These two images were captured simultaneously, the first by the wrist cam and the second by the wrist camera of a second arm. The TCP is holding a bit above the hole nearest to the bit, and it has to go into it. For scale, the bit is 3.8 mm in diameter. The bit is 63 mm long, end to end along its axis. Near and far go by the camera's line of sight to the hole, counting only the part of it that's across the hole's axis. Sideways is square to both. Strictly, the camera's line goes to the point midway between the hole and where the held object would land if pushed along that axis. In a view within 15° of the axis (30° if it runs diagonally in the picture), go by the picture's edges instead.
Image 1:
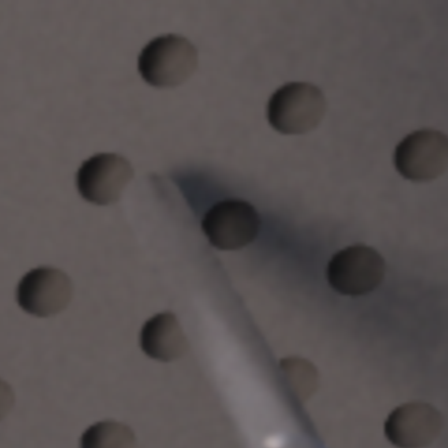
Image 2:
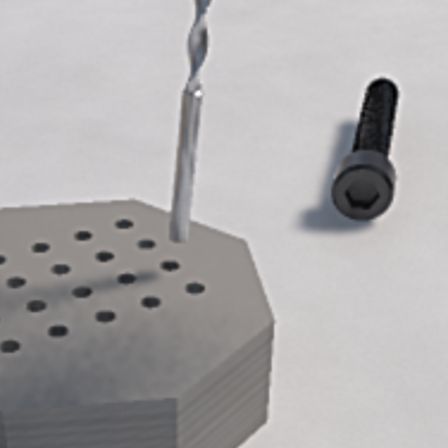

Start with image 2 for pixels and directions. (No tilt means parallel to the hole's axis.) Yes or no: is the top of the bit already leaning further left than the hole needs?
no

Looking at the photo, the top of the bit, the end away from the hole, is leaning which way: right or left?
right

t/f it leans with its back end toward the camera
false

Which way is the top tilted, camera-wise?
Away from the camera.

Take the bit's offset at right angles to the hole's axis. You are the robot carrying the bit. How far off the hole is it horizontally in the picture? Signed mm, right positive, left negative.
+2 mm

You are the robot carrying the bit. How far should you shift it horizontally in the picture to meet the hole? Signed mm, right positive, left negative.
-2 mm

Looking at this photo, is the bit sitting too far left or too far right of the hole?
It's sitting too far right.

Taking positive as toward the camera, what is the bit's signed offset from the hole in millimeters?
+2 mm
